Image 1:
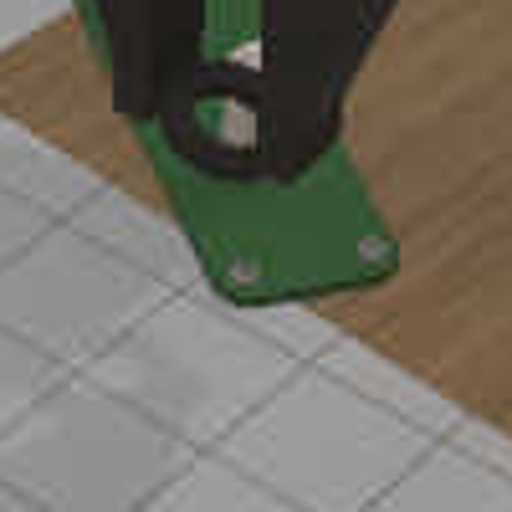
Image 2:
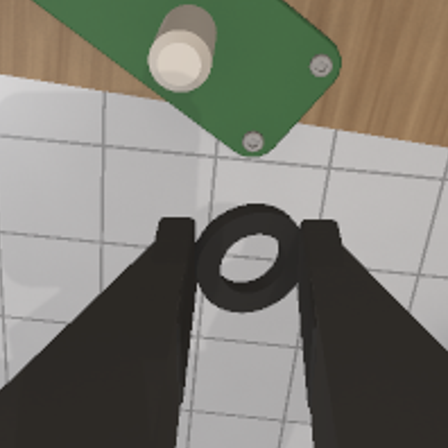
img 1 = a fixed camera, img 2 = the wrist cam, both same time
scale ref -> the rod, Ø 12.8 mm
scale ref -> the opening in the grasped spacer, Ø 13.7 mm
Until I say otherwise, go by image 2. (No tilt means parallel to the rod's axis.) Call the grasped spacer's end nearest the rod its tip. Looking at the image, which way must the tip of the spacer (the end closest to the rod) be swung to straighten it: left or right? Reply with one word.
right
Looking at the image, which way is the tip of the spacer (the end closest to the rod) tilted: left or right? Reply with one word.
left
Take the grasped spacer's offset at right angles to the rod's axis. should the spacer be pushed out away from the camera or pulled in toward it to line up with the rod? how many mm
pulled in toward the camera, 34.0 mm
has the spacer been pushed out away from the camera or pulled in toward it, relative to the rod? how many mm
pushed out away from the camera, 34.0 mm
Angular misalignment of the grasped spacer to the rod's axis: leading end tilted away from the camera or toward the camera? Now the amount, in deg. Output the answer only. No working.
2° away
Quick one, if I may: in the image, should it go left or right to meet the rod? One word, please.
left
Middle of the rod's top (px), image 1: [263, 54]
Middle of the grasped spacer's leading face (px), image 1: [224, 128]
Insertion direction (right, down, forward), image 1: [0.02, 0.68, 0.74]
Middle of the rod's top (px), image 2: [179, 64]
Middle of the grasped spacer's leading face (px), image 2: [246, 253]
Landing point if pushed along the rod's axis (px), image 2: [247, 223]
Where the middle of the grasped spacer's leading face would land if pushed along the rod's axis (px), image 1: [220, 187]
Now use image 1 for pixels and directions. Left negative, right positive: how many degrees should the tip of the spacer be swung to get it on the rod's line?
16°
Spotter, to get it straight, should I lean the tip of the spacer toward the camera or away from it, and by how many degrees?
Toward the camera, 10°
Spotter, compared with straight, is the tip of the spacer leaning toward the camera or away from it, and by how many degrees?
Away from the camera, 10°
